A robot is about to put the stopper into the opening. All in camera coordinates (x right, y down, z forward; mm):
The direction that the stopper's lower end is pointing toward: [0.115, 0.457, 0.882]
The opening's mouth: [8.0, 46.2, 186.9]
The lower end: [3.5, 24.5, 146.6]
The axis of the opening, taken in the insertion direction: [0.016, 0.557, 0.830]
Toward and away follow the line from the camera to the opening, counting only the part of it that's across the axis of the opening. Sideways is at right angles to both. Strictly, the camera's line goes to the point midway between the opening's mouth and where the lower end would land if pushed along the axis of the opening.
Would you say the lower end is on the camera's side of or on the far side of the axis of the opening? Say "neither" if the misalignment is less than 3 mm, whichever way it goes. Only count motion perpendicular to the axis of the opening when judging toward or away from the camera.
camera's side
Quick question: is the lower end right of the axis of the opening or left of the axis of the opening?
left
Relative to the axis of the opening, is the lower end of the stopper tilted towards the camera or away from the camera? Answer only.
away
